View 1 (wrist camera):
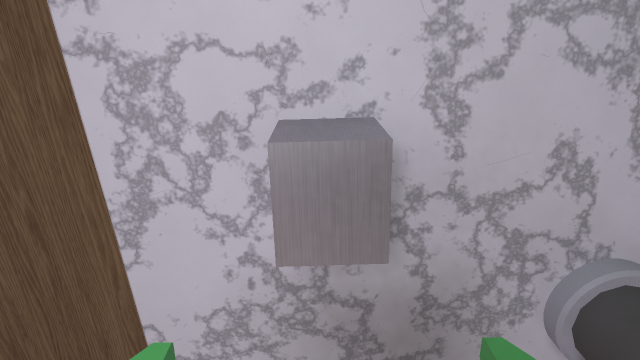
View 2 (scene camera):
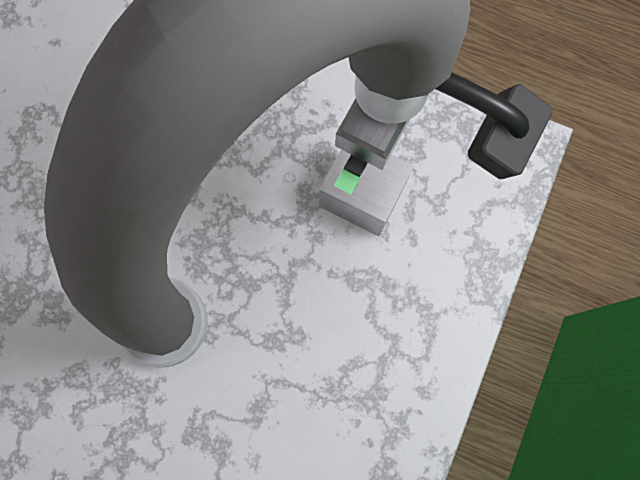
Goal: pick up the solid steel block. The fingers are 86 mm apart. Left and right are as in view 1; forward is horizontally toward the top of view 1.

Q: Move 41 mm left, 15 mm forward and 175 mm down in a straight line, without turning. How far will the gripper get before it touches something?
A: About 110 mm
